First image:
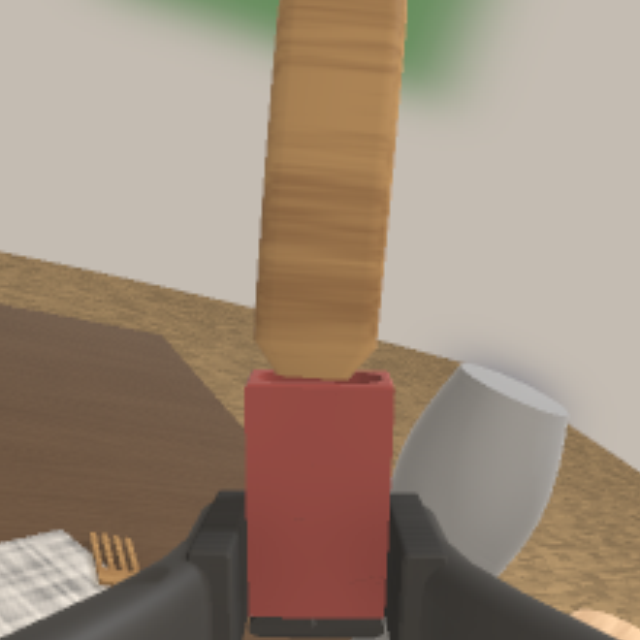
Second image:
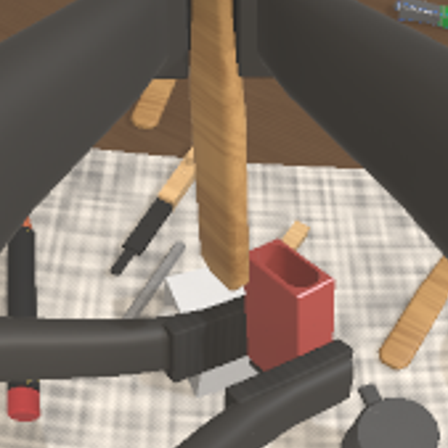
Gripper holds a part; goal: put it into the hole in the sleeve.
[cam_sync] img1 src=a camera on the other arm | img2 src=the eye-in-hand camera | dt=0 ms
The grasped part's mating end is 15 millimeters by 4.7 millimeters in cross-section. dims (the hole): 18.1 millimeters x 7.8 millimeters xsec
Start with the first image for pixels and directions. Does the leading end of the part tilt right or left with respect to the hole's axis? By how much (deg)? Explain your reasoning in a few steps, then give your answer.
Leading end at (312, 375)
30 mm back along its center line: (332, 129)
If it were straight, that would be at (316, 128)
The difference has a component of 16.0 px right
At about 8.57 px/mm, that's 16.0 / 8.57 = 1.9 mm
Its tail end leans asin(1.9 / 30) = 4° that way, so its leading end points left
Answer: 4° left
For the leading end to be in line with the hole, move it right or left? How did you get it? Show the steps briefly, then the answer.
Leading end at (312, 375), hole at (319, 377)
Gap along the axis ≈ 3.6 mm
Pushed straight in, it lands at (311, 404)
Its miss has a component of 7.6 px left
Scale that way ≈ 7.51 px/mm
Offset = 7.6 / 7.51 = 1.0 mm
Answer: right
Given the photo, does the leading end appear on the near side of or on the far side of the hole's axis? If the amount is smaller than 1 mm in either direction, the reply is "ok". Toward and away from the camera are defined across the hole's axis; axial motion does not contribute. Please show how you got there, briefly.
The first image: leading end at (312, 375), hole at (319, 377)
The second image: leading end at (225, 278), hole at (287, 265)
Let g be the gap along the axis, d the offset away from the first image's camera, and s the offset to the right in the first image
s ≈ -1.0 mm
In the first image it looks 0.2 mm out along the axis: 0.98 g + 0.21 d = 0.2
In the second image it looks -13.2 mm across the axis (right is positive): 0.8 d + 0.6 s = -13.2
Solving: g = 3.6 mm, d = -15.7 mm
Answer: near side
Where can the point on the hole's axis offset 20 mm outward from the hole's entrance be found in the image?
(322, 236)
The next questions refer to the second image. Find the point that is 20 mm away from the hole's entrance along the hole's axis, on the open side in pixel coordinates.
(286, 194)
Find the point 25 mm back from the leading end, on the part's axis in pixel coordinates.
(220, 188)
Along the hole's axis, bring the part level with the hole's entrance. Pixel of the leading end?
(225, 290)
